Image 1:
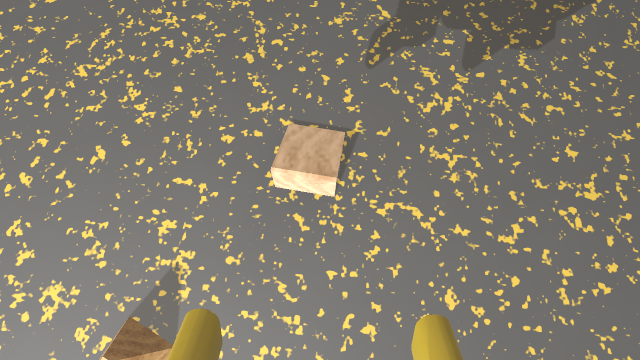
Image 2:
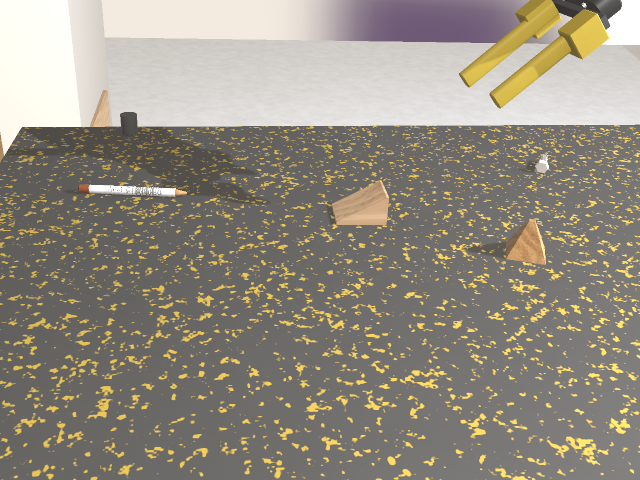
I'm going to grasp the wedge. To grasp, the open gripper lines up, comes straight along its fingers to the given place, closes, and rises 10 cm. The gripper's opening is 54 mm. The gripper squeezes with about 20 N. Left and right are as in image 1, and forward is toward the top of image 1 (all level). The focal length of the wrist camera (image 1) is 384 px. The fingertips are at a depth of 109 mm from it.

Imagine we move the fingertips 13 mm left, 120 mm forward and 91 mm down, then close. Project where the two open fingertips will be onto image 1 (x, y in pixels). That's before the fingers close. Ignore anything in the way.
(252, 123) and (339, 125)

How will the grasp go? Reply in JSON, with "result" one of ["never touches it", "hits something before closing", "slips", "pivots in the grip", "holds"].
{"result": "never touches it"}
